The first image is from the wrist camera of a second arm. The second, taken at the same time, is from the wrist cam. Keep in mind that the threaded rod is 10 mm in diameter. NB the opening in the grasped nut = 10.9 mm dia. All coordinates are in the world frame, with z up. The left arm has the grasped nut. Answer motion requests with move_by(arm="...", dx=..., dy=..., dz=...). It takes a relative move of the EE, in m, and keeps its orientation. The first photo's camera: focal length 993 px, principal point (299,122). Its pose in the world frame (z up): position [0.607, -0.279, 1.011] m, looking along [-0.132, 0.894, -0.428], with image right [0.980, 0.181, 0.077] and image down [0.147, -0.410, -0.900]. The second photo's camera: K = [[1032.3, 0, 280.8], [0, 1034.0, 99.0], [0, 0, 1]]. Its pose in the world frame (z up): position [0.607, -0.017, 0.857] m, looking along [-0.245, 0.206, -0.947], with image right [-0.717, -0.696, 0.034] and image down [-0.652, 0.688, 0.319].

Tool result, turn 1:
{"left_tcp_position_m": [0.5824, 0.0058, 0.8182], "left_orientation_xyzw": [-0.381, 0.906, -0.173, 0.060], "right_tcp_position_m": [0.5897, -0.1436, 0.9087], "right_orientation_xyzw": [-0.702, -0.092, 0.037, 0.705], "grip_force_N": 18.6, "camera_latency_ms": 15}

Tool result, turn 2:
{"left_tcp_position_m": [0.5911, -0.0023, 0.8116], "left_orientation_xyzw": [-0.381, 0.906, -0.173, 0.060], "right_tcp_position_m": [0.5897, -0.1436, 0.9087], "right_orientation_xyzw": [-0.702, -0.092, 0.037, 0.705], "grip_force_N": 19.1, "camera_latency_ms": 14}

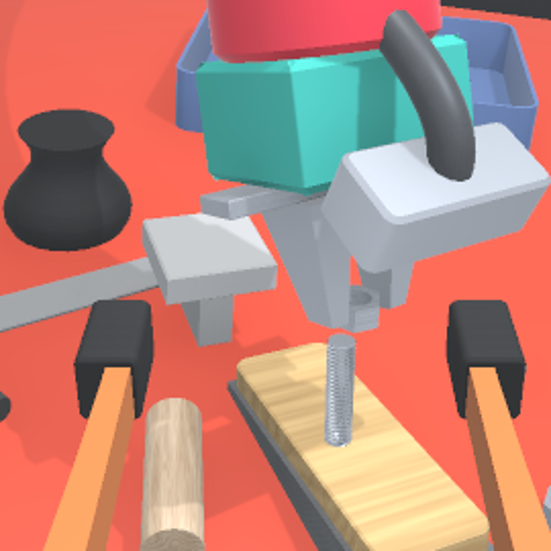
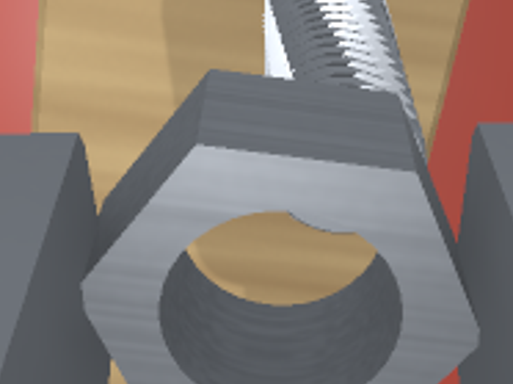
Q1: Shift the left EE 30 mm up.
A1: move_by(arm="left", dx=0.0000, dy=0.0000, dz=0.0300)
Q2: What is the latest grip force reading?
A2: 19.1 N
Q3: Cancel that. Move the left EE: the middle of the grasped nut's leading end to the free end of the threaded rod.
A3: move_by(arm="left", dx=-0.0032, dy=-0.0026, dz=-0.0075)
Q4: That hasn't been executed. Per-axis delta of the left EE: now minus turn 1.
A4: [0.0087, -0.0081, -0.0066]
